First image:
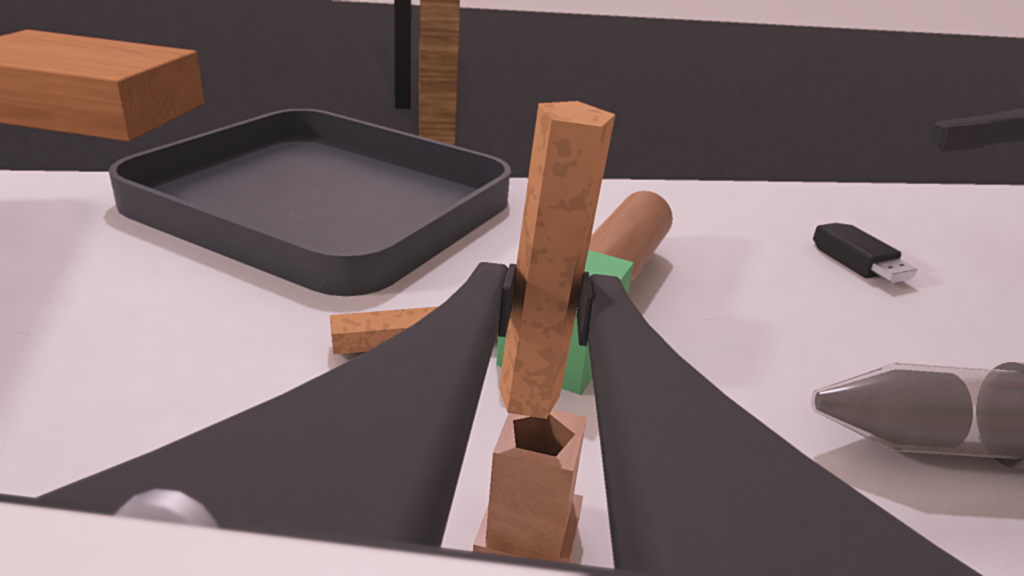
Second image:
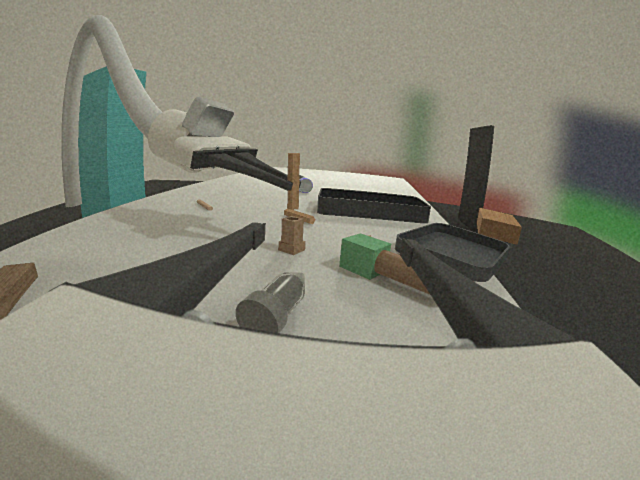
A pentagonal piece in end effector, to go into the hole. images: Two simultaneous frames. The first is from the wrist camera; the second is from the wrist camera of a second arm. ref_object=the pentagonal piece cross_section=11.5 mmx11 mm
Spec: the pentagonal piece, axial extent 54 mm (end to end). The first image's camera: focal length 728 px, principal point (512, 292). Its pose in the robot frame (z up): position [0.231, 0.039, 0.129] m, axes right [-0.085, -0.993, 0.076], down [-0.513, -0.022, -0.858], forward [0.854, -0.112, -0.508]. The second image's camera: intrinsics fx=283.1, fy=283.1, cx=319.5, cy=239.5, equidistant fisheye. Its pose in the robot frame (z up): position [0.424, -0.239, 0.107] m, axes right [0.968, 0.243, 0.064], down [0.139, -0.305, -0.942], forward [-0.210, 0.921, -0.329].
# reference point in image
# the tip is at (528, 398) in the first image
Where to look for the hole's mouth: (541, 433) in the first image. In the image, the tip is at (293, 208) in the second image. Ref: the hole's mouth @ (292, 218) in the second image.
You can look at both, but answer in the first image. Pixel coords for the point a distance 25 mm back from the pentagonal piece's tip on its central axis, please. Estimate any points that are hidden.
(548, 283)
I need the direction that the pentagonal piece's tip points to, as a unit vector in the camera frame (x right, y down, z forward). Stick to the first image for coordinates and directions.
[-0.12, 0.85, 0.51]
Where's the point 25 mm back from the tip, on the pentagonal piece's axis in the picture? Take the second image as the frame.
(293, 183)
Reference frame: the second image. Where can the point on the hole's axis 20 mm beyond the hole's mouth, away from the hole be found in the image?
(293, 198)
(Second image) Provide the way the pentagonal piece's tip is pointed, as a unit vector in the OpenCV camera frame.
[-0.04, 0.93, 0.36]
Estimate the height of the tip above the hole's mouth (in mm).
9.7
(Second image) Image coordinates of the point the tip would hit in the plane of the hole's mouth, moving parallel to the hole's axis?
(292, 217)
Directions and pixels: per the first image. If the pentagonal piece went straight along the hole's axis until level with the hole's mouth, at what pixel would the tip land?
(524, 437)
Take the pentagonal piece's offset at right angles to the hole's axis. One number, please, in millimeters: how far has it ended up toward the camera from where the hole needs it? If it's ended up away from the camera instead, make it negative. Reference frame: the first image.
+1.8 mm
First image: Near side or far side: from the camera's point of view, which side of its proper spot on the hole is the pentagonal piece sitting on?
Near side
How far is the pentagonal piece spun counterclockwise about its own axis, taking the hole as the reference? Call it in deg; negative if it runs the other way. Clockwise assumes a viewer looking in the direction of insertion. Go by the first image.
9
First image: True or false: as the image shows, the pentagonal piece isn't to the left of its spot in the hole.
False
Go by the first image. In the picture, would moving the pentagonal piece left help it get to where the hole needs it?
No
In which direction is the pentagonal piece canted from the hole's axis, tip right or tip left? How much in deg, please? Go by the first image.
2° left
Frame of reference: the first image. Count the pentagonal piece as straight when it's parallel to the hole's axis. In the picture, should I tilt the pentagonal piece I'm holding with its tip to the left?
No
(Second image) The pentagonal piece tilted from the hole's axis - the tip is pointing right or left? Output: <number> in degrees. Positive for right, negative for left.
1
